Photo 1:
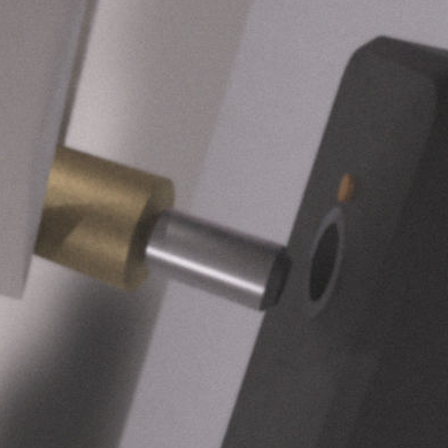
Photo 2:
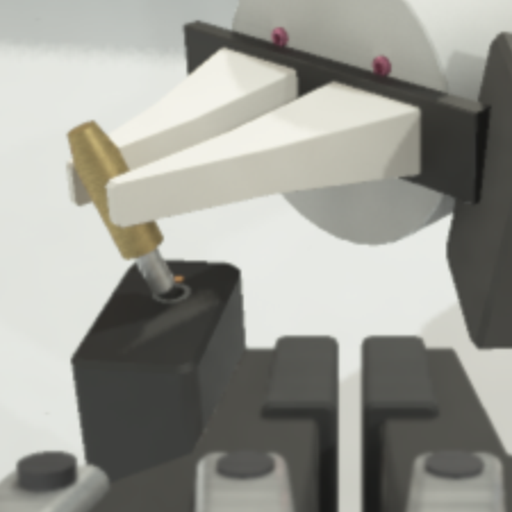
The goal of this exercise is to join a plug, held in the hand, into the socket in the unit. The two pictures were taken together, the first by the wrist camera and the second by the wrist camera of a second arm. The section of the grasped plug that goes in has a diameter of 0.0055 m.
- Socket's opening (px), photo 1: (323, 262)
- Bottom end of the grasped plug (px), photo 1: (283, 282)
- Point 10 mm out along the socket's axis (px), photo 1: (191, 229)
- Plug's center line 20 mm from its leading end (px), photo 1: (54, 202)
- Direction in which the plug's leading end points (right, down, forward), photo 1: [0.85, 0.30, -0.44]
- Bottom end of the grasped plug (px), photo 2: (165, 289)
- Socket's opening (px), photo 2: (171, 292)
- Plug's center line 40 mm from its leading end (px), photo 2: (81, 129)
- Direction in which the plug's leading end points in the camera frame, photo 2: [0.37, 0.85, 0.37]
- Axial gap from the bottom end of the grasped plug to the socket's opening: 2.2 mm
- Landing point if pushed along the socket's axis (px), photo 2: (166, 298)
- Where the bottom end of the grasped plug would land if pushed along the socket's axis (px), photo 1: (312, 289)
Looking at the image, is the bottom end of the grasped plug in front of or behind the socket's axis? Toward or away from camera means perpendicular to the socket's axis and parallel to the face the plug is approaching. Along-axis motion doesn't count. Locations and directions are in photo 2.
In front
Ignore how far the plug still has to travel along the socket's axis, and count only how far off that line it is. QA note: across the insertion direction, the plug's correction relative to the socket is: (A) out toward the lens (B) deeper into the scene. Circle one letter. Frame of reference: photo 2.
B
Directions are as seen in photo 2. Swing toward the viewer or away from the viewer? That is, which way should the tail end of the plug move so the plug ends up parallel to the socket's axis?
Toward
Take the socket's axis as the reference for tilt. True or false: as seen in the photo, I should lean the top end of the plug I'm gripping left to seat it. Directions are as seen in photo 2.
False
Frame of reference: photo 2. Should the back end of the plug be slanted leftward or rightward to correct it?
It should be slanted rightward.
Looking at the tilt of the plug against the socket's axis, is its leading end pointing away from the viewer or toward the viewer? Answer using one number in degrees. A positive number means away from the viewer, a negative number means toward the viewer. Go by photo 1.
-20
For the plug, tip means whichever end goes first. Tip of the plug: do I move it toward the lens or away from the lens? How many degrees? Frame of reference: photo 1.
Away from the lens, 20°
